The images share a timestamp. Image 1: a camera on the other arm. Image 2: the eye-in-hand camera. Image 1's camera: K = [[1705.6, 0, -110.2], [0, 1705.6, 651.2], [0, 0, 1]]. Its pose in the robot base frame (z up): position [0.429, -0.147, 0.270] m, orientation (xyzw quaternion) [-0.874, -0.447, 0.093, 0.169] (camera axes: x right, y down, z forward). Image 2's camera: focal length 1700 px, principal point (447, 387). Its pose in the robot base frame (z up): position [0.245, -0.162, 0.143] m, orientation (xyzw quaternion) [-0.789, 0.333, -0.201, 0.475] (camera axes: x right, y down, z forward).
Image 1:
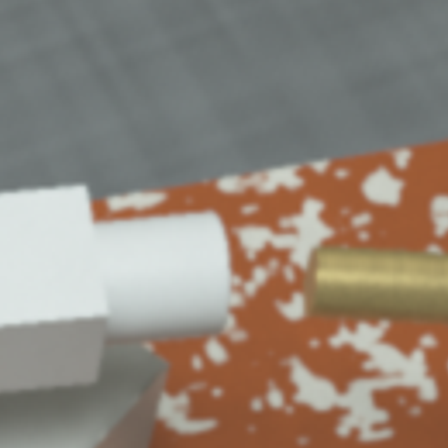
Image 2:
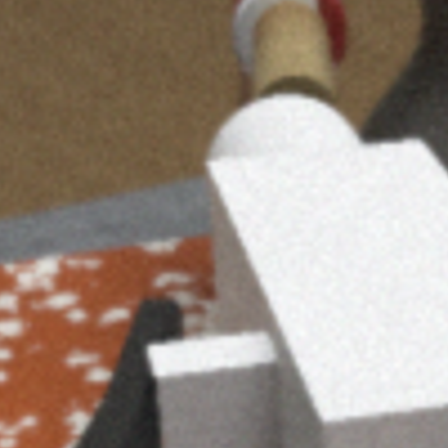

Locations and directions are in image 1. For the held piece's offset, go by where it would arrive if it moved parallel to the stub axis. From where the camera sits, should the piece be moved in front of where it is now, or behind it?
in front
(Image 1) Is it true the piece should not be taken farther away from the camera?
Yes
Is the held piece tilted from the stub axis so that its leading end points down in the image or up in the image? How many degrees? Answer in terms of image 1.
Up, 8°
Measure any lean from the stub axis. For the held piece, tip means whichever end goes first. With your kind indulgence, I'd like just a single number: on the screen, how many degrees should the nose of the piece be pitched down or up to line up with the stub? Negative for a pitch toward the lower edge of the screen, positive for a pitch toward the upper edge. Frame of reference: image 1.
-8°
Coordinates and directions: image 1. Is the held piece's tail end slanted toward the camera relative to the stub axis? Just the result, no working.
Yes
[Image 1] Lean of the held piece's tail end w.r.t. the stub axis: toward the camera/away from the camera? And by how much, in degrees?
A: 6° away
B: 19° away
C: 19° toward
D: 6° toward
D
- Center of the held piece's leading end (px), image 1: (216, 273)
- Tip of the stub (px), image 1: (310, 281)
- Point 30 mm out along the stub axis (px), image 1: (76, 268)
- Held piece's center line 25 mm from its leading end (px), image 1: (25, 292)
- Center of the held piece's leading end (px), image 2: (284, 171)
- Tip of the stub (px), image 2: (296, 116)
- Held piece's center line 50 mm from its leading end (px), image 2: (412, 404)
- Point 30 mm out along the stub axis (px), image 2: (303, 225)
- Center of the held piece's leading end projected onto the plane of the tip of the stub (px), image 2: (282, 131)
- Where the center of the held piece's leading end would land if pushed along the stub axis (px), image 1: (307, 278)
